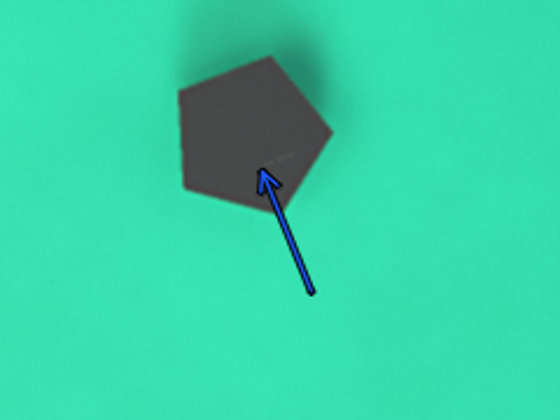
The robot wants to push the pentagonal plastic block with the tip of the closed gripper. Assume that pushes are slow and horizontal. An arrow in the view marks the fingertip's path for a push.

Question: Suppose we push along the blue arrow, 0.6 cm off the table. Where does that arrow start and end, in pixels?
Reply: From (311, 291) to (262, 171)

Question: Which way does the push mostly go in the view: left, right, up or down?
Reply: up

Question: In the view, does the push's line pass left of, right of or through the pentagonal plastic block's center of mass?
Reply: Through it

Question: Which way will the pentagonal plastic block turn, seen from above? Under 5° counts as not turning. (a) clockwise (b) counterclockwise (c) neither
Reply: c
